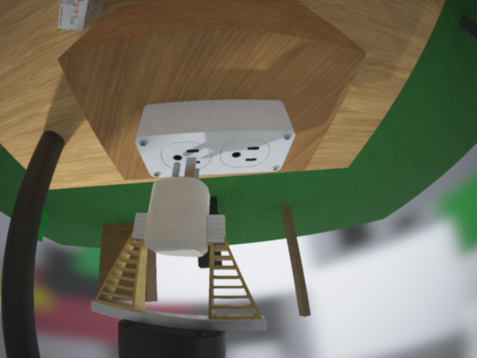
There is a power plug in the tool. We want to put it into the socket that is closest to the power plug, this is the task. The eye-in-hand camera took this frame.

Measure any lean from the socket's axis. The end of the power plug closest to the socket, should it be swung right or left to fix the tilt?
It should be swung left.
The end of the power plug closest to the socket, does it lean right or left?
It leans right.
